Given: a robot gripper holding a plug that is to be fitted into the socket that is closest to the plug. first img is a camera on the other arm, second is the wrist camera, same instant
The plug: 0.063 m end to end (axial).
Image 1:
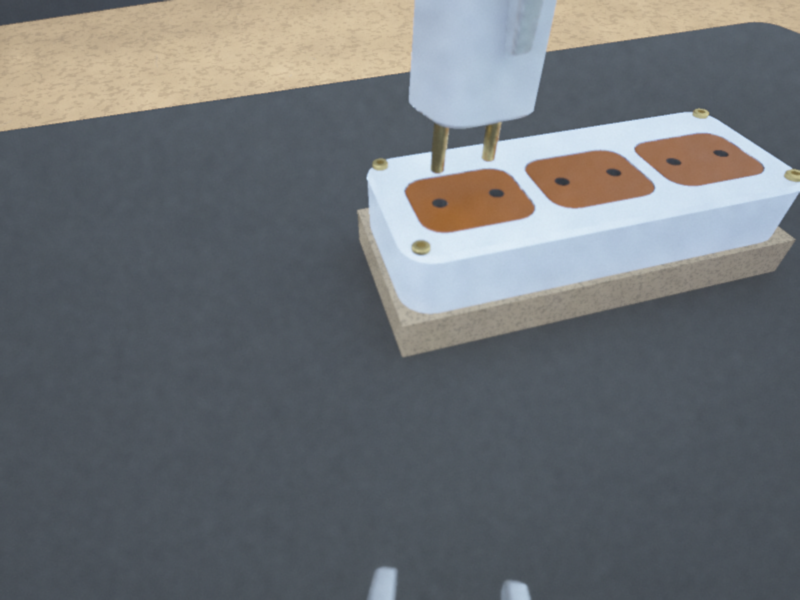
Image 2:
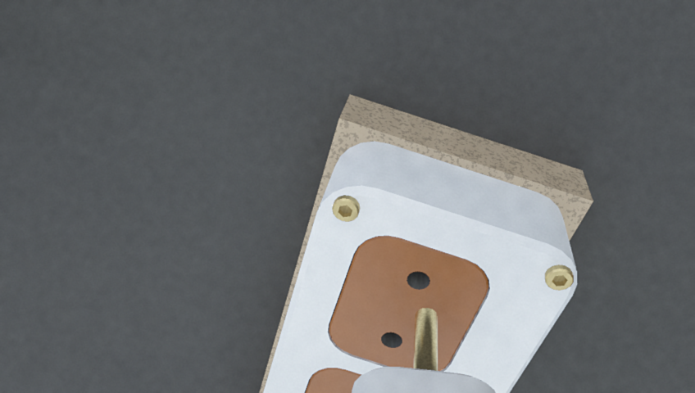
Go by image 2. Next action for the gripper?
Swing the plug's rear end 3° left and 5° toward the camera, pivoting on its leading end. Twist it 13° clockwise, as seen from its rear end. Move the plug 0.0044 m left. Then push it straight in.
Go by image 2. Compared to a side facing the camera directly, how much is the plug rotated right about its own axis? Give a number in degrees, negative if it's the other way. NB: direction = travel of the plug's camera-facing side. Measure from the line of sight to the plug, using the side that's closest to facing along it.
4
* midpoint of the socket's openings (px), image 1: (468, 198)
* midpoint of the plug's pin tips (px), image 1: (462, 165)
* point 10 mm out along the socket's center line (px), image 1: (471, 170)
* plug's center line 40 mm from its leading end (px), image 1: (482, 21)
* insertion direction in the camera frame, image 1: [0.01, 0.71, 0.71]
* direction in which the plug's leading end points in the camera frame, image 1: [-0.04, 0.77, 0.64]
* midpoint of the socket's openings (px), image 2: (404, 311)
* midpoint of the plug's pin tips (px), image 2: (421, 344)
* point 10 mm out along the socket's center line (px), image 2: (400, 344)
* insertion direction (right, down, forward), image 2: [0.15, -0.51, 0.85]
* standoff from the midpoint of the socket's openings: 0.0093 m
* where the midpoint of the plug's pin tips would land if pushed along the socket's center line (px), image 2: (424, 314)
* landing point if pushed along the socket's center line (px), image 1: (460, 191)
